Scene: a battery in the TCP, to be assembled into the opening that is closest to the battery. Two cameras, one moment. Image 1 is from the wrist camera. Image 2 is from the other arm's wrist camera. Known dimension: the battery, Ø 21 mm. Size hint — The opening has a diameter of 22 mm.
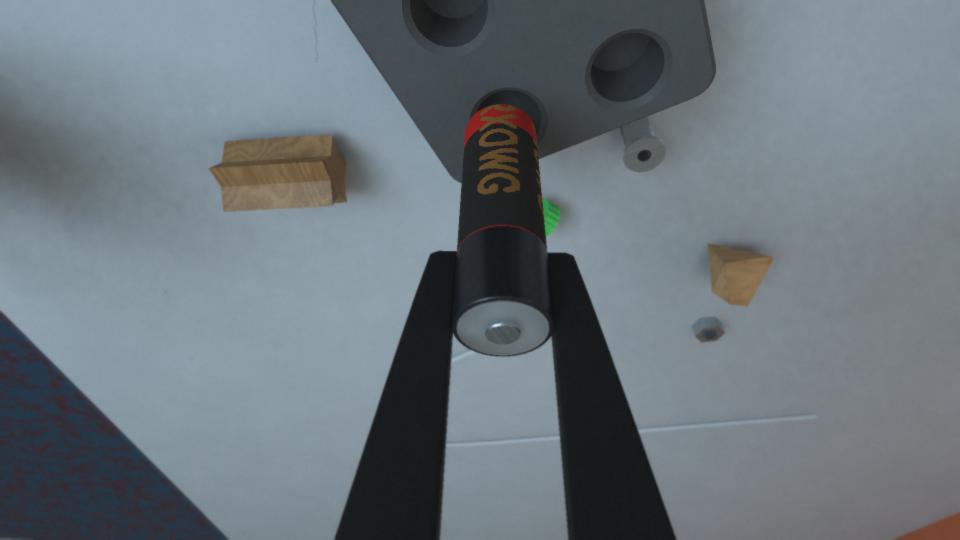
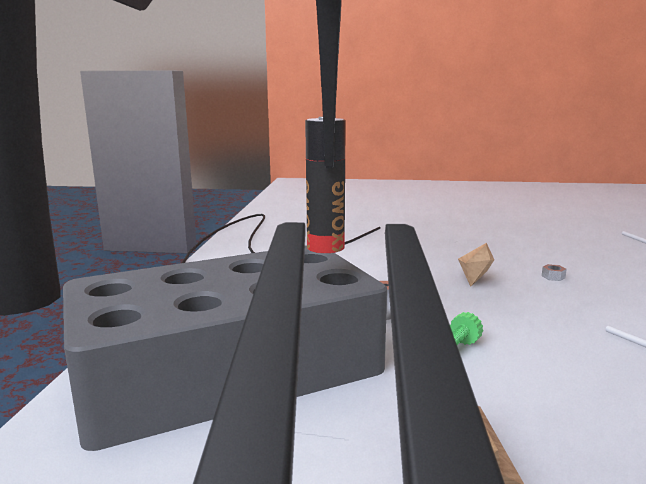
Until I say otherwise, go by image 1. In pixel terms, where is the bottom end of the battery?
(500, 135)
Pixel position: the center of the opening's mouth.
(508, 124)
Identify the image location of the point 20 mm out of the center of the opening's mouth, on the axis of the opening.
(509, 160)
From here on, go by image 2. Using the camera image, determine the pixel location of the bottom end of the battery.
(325, 247)
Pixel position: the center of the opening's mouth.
(338, 276)
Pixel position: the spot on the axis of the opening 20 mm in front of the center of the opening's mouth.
(339, 243)
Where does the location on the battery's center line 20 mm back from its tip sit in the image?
(325, 213)
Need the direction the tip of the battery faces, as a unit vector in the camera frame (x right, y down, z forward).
[0.00, 0.96, 0.30]
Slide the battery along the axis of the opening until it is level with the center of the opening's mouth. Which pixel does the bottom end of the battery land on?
(325, 278)
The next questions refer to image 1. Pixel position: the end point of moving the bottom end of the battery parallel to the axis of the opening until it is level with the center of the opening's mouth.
(500, 103)
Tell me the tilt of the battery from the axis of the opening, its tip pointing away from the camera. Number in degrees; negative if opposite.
0
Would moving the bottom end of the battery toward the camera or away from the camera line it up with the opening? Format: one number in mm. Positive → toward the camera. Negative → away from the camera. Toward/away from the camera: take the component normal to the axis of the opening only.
-7.5
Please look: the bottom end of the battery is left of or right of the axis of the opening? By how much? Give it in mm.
left, 2.6 mm
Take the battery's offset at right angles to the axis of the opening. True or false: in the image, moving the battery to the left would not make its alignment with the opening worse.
False
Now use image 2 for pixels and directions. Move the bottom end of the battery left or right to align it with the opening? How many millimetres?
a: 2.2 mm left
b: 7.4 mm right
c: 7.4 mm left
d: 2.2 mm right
b
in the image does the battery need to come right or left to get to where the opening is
right
